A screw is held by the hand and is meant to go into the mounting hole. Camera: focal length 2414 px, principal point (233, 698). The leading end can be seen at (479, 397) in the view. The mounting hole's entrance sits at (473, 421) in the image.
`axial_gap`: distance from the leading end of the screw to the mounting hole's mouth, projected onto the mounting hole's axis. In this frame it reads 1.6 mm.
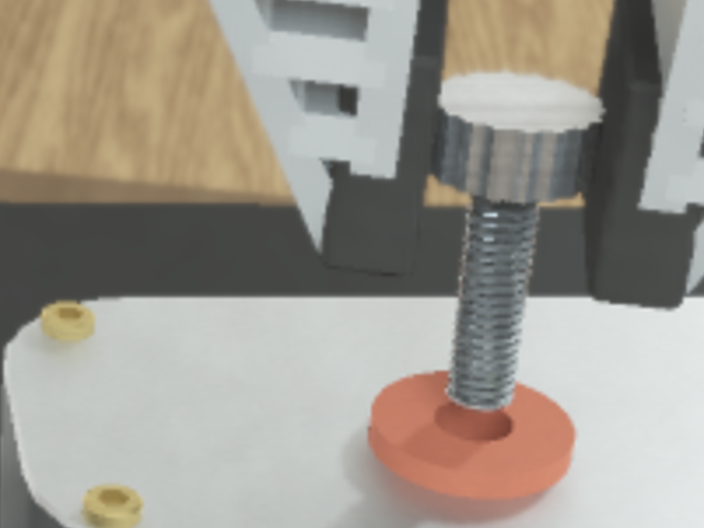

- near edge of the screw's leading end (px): (476, 411)
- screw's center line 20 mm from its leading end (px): (513, 131)
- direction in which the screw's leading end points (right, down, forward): [-0.06, 0.84, 0.54]
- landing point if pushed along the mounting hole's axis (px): (475, 416)
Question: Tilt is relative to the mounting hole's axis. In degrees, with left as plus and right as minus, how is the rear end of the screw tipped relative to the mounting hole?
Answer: +2°
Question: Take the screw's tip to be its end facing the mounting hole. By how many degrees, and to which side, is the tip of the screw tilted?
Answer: 2° to the right
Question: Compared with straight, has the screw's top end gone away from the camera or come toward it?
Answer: Away
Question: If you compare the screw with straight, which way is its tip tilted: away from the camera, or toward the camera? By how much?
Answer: Toward the camera, 3 degrees
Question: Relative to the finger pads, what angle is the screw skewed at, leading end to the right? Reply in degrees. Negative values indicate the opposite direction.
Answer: 2
